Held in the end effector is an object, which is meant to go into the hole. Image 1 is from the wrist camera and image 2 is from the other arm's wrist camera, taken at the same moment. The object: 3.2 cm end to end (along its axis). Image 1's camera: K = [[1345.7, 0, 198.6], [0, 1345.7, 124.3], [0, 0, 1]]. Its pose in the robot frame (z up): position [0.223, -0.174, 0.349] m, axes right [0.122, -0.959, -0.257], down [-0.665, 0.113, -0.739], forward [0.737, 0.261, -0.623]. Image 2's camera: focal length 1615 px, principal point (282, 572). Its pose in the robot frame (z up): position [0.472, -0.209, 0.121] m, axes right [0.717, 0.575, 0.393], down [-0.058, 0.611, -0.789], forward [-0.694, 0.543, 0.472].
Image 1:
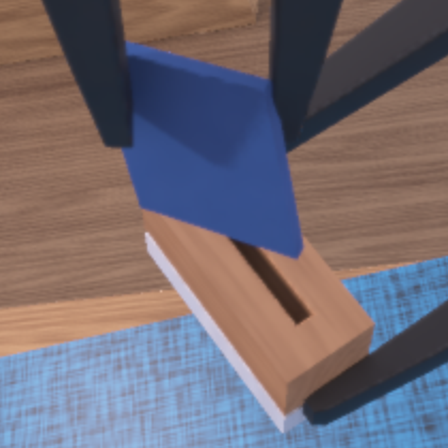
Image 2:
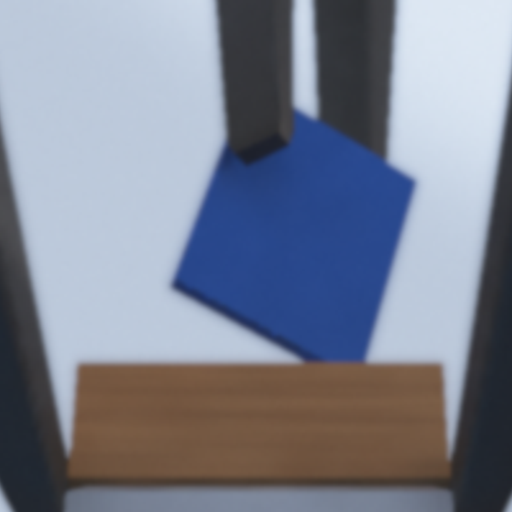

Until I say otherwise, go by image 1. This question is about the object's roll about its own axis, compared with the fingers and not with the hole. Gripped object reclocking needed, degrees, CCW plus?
+29°
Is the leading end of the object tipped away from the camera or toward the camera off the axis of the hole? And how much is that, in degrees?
toward, 12°
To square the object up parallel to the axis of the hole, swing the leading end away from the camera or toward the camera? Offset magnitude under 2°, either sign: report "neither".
away
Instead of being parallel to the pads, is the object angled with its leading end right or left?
right
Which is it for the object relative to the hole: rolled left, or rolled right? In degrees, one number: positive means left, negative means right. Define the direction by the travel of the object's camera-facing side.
-28
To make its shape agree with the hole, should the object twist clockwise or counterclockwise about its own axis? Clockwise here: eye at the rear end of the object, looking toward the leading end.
clockwise
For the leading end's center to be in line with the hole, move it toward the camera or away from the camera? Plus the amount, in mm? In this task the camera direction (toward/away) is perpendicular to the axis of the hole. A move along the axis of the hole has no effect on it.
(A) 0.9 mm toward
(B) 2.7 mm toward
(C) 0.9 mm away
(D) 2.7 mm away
D
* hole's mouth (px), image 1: (253, 253)
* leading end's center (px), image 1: (220, 228)
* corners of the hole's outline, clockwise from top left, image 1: (196, 195), (212, 186), (313, 313), (296, 324)
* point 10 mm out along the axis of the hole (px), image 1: (253, 222)
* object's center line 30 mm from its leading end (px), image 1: (180, 72)
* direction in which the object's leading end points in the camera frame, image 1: [0.17, 0.67, 0.73]
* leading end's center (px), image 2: (265, 335)
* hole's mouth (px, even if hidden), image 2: (261, 407)
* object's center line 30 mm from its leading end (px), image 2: (328, 146)
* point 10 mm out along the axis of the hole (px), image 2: (261, 331)
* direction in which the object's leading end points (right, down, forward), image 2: [-0.25, 0.84, -0.49]
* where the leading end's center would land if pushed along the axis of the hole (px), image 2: (265, 435)
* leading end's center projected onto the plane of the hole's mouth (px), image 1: (221, 270)
